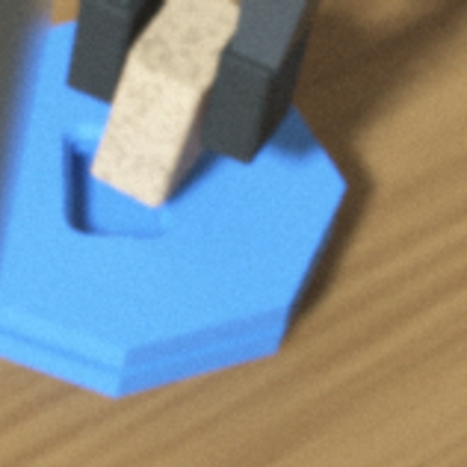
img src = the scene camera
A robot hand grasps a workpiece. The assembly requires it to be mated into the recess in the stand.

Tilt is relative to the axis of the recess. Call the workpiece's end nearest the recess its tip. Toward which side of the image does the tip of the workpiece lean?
Left
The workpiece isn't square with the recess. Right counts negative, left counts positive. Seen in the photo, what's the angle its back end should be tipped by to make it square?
5°
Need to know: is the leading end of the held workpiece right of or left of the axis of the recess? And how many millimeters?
Right, 3.7 mm
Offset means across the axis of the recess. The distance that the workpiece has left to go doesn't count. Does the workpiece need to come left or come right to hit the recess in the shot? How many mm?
Left, 3.7 mm
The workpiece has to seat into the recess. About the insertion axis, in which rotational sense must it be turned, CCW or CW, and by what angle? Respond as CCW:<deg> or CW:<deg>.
CCW:30
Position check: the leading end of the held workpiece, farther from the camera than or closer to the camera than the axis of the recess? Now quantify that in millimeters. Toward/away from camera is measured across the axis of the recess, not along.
Farther, 2.5 mm
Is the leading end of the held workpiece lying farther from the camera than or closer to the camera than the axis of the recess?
Farther
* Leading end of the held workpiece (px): (151, 153)
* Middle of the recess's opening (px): (116, 180)
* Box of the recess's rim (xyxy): [71, 131, 162, 230]
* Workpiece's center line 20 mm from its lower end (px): (190, 44)
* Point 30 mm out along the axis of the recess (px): (151, 5)
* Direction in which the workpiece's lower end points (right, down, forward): [-0.10, 0.51, 0.85]
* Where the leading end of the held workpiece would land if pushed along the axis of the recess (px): (148, 171)
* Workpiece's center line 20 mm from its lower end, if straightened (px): (176, 37)
